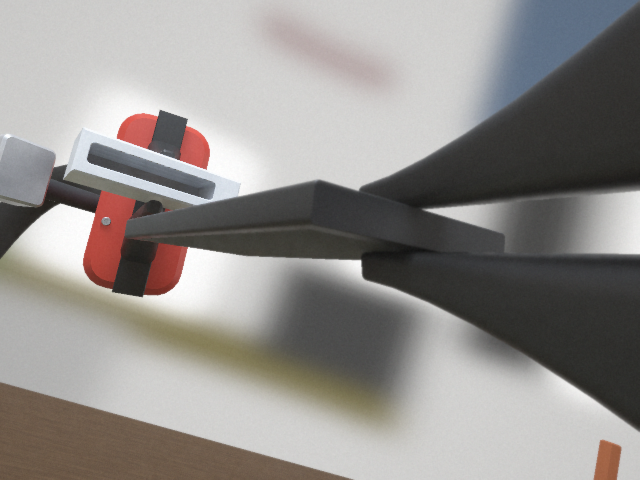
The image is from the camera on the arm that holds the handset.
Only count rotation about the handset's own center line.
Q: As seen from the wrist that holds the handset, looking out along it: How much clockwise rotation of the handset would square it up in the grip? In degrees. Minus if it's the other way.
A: -11
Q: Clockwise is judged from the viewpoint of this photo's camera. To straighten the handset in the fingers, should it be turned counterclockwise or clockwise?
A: counterclockwise
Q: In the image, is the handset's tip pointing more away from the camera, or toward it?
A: away
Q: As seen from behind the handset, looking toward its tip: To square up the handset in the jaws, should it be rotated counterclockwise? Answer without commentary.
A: yes
